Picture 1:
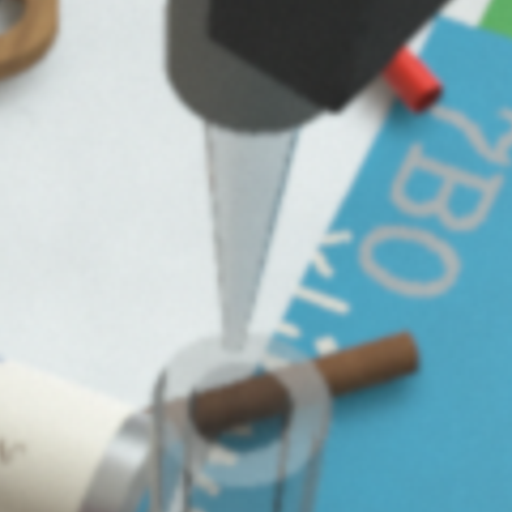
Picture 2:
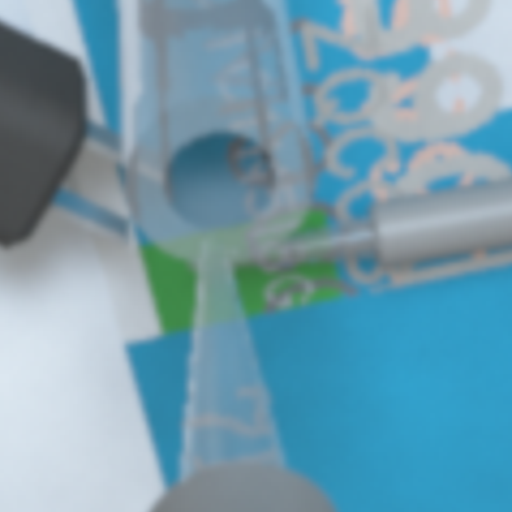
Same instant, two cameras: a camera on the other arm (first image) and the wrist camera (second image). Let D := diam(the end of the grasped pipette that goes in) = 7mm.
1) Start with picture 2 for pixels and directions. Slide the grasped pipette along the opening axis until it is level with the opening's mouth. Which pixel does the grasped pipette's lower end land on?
(207, 185)
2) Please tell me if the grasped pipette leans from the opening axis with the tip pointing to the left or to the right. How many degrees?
0°
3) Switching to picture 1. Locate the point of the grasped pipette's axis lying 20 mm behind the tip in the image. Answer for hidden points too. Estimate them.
(247, 179)
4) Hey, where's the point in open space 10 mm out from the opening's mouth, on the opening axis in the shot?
(247, 335)
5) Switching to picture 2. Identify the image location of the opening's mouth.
(220, 182)
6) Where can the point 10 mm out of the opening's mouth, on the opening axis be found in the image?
(227, 255)
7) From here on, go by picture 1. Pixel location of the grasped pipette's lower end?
(233, 345)
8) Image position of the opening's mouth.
(240, 407)
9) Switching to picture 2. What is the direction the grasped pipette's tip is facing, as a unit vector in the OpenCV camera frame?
[0.00, -0.63, 0.78]
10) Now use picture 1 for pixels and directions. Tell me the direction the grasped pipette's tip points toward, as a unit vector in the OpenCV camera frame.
[0.03, 0.45, 0.89]
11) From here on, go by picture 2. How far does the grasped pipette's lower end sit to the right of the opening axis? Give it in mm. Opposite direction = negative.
-0.9
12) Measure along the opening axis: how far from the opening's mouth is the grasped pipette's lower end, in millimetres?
8.1 mm
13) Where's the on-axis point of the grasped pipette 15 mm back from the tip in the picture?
(224, 369)
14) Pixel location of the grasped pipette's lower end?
(212, 244)
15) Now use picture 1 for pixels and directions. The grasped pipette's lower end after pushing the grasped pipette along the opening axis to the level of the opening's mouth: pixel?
(229, 403)
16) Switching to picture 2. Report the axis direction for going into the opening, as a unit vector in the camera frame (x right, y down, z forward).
[0.00, -0.63, 0.78]
